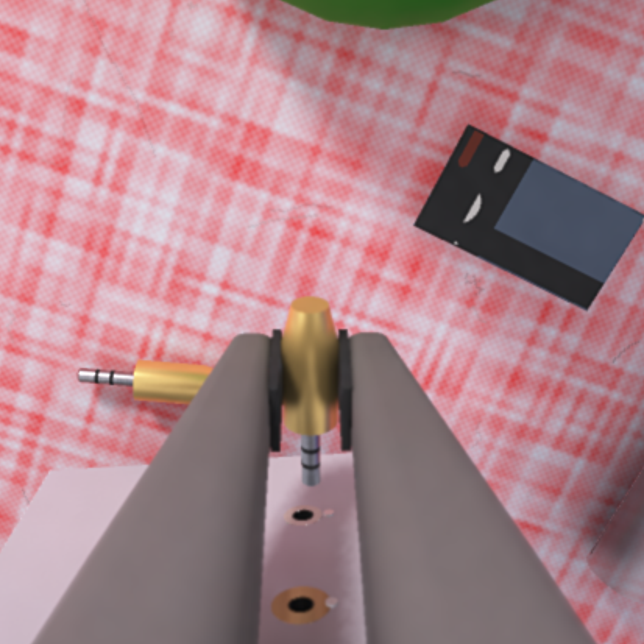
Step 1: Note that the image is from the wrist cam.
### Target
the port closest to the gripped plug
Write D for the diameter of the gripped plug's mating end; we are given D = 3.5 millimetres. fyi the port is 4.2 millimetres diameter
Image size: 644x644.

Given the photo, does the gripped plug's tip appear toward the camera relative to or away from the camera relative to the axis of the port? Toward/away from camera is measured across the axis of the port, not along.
Toward
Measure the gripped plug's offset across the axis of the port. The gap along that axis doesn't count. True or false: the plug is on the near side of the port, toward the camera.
True
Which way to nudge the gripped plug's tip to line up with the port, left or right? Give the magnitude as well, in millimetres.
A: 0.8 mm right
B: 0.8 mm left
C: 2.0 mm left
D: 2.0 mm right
C
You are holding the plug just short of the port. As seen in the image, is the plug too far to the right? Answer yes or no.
Yes
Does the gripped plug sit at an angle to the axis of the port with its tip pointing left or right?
Left
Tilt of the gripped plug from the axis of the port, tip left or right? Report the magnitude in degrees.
Left, 3°
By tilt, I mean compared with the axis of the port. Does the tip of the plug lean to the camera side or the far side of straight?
It leans to the far side, by 10°.
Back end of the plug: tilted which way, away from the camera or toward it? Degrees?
Toward the camera, 10°
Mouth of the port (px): (302, 515)
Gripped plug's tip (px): (311, 482)
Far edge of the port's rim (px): (302, 509)
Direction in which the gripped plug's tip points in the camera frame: [0.02, 0.87, 0.48]
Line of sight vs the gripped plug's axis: 52°
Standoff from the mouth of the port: 7.9 mm
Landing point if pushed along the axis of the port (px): (313, 519)
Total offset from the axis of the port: 2.7 mm
